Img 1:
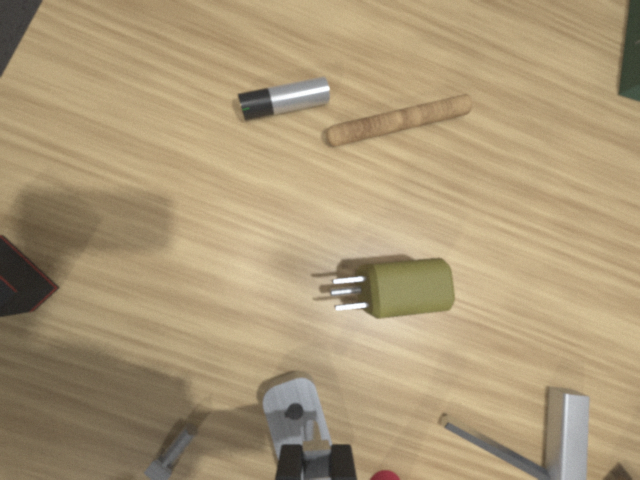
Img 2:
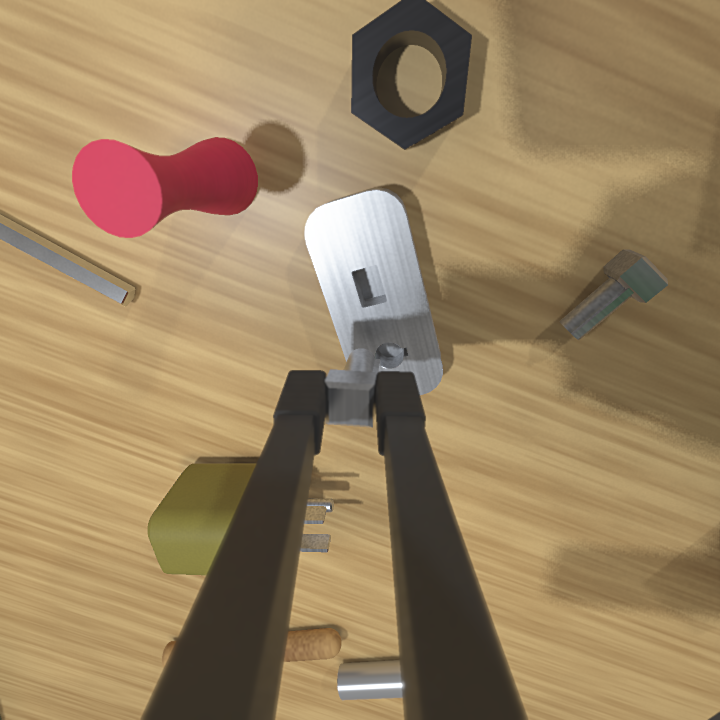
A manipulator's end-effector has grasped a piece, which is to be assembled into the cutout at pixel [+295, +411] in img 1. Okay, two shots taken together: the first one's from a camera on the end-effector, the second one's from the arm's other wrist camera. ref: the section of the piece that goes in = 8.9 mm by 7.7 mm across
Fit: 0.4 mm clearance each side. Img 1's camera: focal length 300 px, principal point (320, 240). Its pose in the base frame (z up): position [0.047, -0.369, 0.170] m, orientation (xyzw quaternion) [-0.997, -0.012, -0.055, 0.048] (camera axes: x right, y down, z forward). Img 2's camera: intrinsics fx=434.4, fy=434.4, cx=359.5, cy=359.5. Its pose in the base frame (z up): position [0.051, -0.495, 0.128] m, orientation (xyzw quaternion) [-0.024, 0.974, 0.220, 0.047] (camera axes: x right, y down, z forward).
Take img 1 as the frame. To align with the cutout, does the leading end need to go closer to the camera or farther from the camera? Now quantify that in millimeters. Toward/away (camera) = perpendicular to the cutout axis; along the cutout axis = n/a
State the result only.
4 mm closer
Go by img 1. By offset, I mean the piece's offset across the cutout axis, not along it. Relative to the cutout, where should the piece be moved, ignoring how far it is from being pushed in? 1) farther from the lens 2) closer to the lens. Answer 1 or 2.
2
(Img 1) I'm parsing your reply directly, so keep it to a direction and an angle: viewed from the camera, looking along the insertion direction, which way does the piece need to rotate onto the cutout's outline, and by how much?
counterclockwise 17°
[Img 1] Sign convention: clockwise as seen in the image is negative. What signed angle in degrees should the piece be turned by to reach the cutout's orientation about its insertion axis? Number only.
17
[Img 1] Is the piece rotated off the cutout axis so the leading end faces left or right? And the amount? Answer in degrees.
0°
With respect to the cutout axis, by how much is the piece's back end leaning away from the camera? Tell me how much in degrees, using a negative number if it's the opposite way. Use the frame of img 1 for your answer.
+3
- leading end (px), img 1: (311, 428)
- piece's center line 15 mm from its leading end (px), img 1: (314, 448)
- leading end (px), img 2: (361, 361)
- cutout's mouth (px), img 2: (389, 355)
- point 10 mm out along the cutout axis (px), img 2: (388, 371)
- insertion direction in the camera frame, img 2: [0.10, -0.43, 0.90]
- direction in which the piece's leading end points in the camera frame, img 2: [0.12, -0.38, 0.92]
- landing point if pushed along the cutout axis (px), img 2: (365, 345)
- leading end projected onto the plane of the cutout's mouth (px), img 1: (309, 417)
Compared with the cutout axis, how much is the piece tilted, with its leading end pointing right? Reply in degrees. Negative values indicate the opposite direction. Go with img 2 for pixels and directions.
+1
